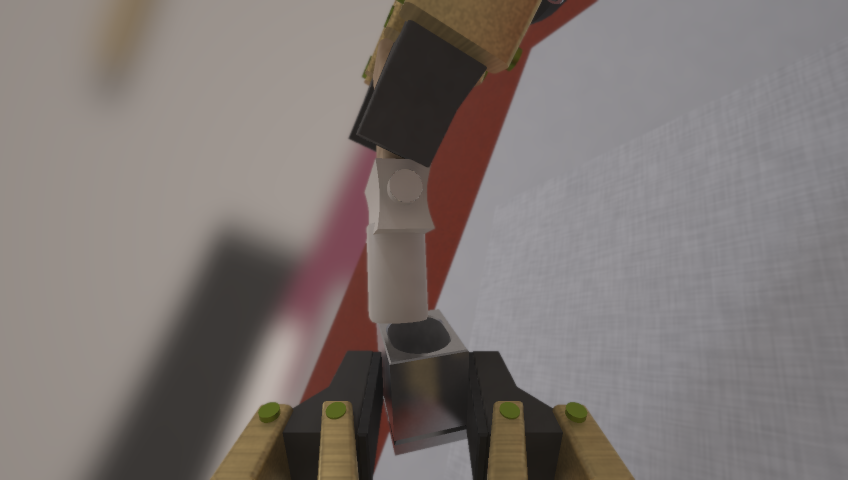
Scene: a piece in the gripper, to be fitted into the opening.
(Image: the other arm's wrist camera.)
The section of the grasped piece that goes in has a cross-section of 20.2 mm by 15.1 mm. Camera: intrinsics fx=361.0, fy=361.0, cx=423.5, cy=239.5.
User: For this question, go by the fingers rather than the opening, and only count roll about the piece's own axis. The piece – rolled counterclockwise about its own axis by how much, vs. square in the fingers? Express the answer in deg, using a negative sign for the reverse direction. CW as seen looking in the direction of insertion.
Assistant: -1

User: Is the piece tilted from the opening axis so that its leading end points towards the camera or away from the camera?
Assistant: Towards

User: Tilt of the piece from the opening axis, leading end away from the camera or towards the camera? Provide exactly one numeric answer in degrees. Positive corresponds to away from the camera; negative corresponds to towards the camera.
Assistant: -20

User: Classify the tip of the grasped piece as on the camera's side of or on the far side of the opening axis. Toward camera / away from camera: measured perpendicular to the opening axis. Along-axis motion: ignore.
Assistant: Camera's side

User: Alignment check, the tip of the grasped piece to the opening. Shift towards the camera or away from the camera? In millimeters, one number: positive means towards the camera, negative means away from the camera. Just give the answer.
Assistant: -4.6
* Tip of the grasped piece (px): x=398, y=318
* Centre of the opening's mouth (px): x=418, y=332
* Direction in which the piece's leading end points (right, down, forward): [0.04, 0.99, -0.10]
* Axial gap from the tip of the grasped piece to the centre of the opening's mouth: 6.8 mm
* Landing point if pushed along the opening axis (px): x=399, y=341
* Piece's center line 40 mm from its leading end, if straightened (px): x=390, y=167
